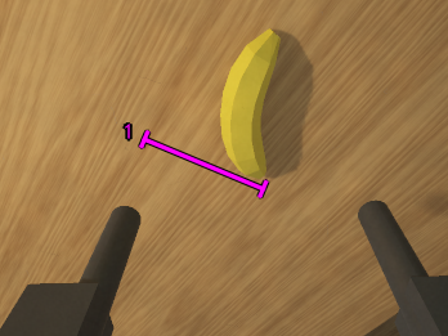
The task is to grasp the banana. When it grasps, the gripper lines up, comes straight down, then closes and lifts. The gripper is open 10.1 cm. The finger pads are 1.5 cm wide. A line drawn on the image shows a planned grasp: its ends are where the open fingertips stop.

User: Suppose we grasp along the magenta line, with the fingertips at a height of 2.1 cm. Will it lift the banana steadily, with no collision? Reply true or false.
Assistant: false
